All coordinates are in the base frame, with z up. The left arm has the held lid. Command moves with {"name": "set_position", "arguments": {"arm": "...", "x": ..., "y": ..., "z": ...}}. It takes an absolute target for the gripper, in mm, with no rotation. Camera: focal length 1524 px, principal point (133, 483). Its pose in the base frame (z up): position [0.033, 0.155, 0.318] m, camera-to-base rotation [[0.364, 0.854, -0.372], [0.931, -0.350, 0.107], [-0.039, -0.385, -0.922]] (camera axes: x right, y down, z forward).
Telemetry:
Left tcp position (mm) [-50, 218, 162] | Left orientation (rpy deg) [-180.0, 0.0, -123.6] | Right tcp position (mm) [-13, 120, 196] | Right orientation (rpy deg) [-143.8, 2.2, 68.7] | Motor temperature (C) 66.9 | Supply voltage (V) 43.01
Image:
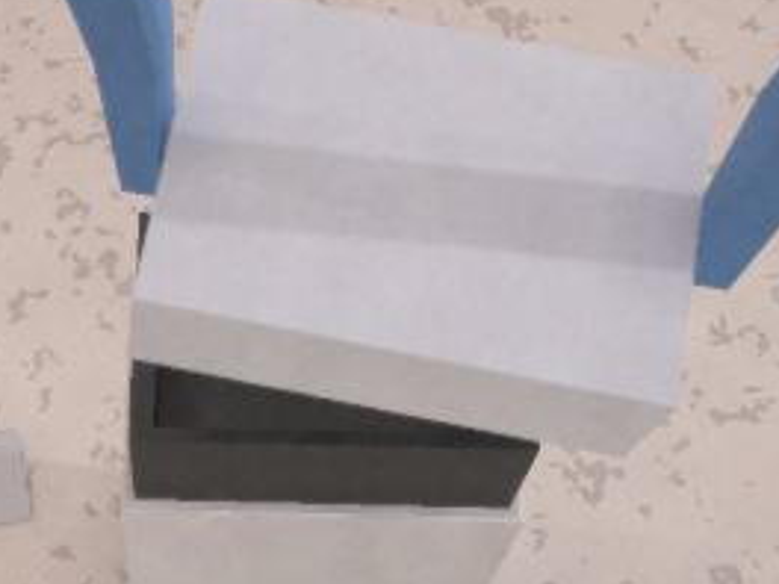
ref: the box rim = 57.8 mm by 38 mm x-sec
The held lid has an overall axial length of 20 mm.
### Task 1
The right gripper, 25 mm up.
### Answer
{"name": "set_position", "arguments": {"arm": "right", "x": -13, "y": 120, "z": 221}}
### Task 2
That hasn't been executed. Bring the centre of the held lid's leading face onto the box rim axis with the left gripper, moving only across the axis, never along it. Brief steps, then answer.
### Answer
Now at [-50, 218, 162]
Move by [-7, -4, 0]
x: -50 - 7 = -57
y: 218 - 4 = 214
z: 162 + 0 = 162
So: {"name": "set_position", "arguments": {"arm": "left", "x": -57, "y": 214, "z": 162}}
